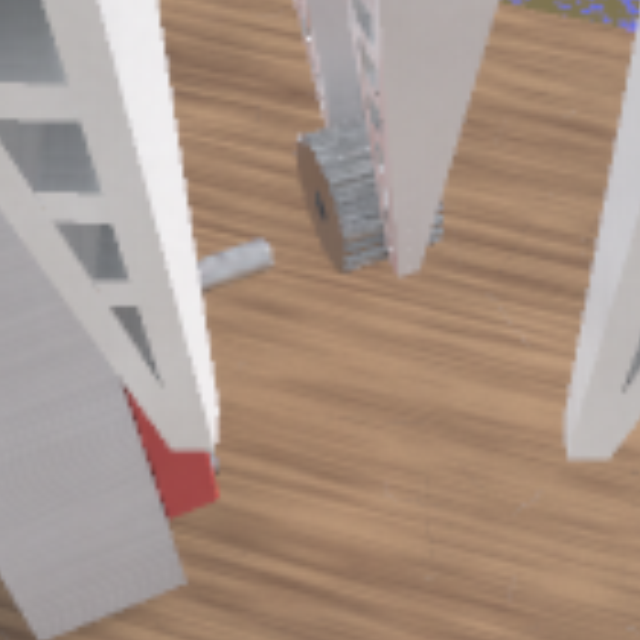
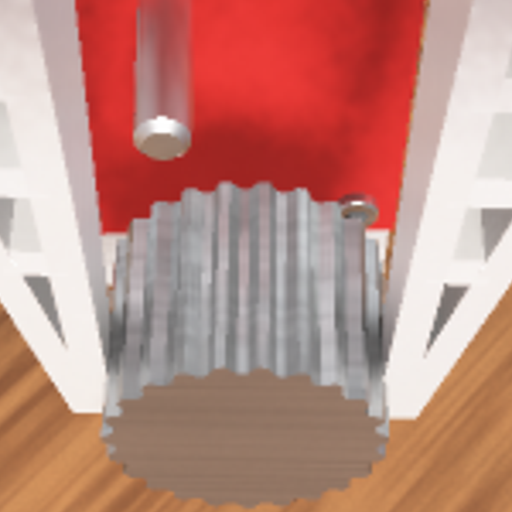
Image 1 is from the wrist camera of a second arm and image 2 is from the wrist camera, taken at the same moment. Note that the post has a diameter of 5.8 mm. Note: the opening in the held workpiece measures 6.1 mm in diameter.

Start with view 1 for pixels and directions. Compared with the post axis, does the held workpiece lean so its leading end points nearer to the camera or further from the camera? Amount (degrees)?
1° further
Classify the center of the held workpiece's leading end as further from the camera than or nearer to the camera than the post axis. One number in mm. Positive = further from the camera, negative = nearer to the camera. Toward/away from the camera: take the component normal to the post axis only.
7.3
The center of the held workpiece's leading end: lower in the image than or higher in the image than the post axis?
higher
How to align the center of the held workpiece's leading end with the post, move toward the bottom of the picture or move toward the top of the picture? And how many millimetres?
4.7 mm down
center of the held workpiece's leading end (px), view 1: (320, 205)
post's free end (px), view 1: (269, 252)
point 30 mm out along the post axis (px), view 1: (423, 196)
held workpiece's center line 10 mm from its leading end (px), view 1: (371, 189)
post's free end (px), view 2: (162, 146)
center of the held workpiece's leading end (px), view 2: (248, 270)
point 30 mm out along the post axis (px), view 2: (157, 408)
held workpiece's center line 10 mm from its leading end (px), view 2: (246, 358)
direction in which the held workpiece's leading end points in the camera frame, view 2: [0.01, -0.89, 0.46]
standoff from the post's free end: 13.1 mm
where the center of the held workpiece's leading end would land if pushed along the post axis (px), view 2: (246, 164)
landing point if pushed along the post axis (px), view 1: (253, 229)
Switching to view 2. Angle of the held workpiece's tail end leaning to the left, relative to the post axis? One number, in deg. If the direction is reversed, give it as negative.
2
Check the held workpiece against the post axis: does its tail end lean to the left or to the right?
left
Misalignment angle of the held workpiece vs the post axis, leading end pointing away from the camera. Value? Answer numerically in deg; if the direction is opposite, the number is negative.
-1
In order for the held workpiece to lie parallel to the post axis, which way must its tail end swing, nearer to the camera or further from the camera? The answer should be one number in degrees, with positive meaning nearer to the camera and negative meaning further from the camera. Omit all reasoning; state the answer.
1
